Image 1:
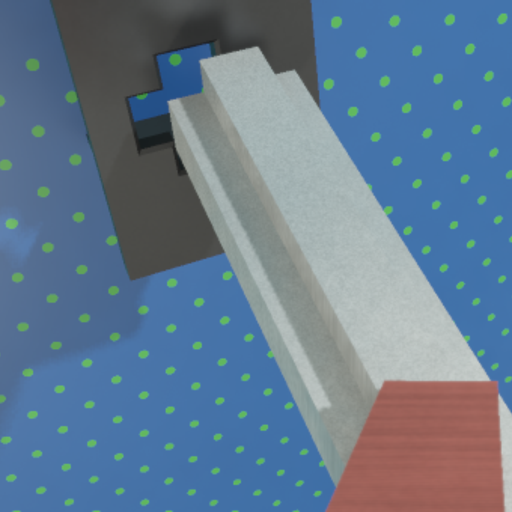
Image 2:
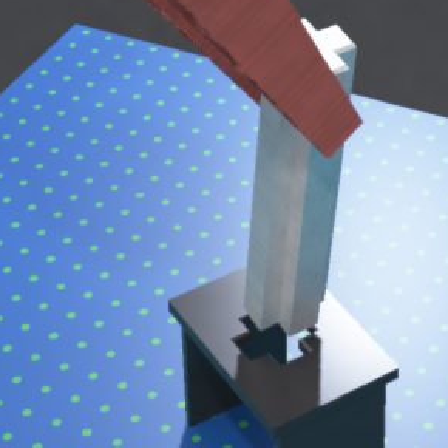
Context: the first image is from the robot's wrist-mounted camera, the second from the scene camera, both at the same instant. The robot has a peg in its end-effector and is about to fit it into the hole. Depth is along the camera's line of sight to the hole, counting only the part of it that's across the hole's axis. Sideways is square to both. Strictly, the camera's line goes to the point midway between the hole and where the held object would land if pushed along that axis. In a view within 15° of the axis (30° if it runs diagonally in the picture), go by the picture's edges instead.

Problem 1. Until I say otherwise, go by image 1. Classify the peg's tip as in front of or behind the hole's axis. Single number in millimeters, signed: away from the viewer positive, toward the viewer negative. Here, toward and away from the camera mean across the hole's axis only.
-1
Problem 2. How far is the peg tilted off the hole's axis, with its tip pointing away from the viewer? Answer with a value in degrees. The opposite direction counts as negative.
-8.7
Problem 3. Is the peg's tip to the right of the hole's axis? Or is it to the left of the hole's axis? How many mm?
Right, 6 mm
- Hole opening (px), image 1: (197, 110)
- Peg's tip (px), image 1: (232, 105)
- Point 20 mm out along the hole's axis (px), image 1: (228, 158)
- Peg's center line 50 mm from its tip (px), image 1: (329, 283)
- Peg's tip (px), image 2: (284, 306)
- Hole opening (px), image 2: (274, 334)
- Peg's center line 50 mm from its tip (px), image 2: (294, 205)
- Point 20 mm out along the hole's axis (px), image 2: (274, 289)
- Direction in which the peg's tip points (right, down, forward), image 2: [-0.13, 0.80, 0.59]
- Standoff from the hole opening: 7 mm
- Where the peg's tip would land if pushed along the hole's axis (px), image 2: (284, 322)
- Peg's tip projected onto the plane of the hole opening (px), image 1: (221, 89)
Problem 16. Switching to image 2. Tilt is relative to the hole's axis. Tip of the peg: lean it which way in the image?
Right
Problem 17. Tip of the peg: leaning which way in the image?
Left
